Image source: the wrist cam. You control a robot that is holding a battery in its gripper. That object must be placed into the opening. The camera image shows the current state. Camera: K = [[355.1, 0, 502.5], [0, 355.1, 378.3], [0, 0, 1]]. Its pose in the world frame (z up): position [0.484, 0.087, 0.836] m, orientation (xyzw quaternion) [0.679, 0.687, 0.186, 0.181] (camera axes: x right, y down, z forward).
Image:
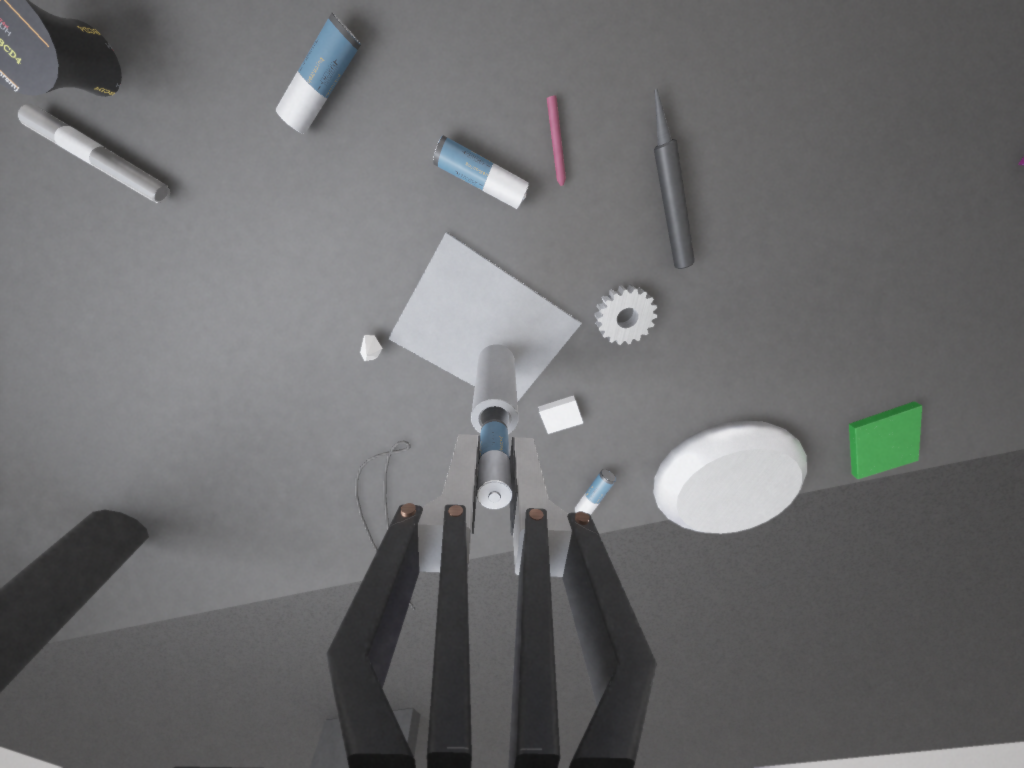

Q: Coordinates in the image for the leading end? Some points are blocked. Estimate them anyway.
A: (494, 430)

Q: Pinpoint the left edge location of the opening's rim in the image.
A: (480, 419)

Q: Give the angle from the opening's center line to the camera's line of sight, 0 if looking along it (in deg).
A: 37°

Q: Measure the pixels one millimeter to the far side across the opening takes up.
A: 1.5

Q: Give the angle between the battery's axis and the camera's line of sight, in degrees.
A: 31°

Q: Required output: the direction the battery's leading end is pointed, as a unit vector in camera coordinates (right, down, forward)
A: [-0.02, -0.38, 0.92]

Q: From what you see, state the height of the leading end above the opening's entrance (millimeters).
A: 7 mm

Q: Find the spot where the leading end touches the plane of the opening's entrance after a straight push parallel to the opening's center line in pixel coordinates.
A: (494, 422)

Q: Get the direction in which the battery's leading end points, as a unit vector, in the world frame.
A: [0.13, -0.02, -0.99]

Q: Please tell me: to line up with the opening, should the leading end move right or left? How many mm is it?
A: 0 mm

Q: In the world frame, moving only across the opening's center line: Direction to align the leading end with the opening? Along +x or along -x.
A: -x

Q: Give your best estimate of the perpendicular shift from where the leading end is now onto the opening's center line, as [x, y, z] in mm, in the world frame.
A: [-2.0, 0.1, 0.0]

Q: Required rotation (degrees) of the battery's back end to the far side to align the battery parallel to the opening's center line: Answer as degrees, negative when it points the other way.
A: 8

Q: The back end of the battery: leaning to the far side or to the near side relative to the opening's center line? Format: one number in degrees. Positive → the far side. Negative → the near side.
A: -8

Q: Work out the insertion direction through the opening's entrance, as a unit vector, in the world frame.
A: [0.00, 0.00, -1.00]

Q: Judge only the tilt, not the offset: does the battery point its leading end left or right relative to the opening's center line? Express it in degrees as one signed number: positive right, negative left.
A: -1

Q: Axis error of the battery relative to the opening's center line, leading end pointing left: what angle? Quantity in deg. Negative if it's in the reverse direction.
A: 1

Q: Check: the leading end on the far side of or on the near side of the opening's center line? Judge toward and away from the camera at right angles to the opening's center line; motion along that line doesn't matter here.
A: Far side

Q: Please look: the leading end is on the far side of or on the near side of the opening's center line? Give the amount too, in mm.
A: Far side, 2 mm

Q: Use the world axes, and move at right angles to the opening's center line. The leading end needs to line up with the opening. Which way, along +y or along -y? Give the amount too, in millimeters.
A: 0 mm
